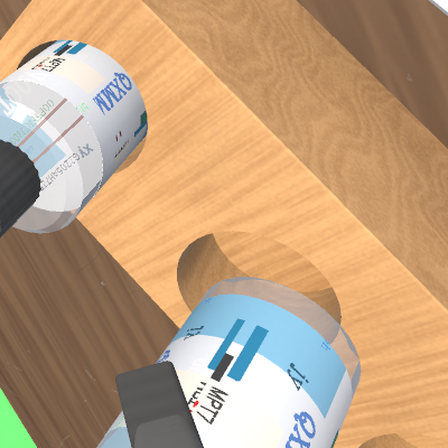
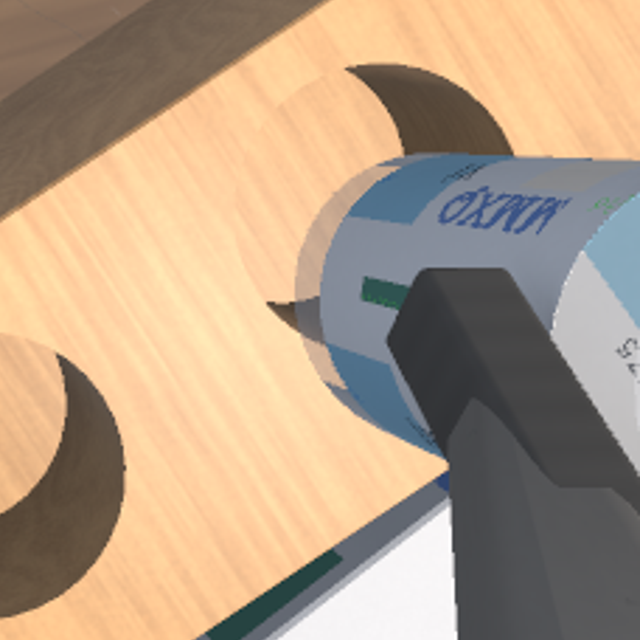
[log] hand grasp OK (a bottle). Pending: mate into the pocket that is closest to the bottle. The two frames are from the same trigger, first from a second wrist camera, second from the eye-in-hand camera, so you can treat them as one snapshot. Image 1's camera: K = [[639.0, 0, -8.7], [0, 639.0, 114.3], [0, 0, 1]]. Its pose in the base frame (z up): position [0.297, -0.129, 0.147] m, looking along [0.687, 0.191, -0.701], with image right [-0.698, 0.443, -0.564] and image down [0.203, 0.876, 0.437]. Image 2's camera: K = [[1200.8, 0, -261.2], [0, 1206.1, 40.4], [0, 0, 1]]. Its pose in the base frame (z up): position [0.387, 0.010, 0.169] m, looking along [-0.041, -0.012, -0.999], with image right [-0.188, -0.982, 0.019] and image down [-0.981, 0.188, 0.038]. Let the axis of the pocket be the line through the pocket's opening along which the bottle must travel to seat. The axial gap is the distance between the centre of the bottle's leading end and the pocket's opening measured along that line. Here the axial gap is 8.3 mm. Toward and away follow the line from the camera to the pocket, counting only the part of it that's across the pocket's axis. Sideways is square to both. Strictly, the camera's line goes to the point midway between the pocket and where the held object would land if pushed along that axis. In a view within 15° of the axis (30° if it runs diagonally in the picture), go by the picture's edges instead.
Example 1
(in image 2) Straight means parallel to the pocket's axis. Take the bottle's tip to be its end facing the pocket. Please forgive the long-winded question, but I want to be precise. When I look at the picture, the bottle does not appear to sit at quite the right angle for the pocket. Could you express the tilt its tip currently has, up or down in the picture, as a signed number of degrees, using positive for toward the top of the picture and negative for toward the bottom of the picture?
-5.9°

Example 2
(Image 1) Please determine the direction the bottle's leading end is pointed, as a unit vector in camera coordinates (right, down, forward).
[0.64, -0.44, 0.63]

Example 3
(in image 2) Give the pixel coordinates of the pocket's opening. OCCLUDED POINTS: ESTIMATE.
(378, 209)

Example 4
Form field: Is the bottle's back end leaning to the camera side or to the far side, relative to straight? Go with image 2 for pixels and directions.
The back end leans 2.3° to the camera side.

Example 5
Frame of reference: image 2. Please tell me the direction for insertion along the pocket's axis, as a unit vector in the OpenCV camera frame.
[-0.02, -0.04, 1.00]

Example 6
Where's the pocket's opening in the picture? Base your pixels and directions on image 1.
(253, 297)

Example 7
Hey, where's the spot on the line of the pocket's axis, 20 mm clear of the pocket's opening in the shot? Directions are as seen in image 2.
(507, 251)

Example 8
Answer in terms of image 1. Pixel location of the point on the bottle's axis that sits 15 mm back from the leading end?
(245, 394)

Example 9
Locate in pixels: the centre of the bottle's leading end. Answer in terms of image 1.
(278, 333)

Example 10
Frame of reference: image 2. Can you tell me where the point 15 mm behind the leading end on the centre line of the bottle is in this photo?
(528, 319)

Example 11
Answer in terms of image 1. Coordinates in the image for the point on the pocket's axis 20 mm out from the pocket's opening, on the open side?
(220, 372)

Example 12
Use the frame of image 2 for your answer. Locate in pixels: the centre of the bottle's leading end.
(423, 294)

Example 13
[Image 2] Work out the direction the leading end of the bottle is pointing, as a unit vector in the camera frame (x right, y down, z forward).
[-0.02, 0.07, 1.00]

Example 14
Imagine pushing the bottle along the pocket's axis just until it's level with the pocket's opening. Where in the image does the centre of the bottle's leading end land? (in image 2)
(375, 273)

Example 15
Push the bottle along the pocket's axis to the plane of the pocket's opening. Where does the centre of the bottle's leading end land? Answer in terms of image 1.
(290, 303)
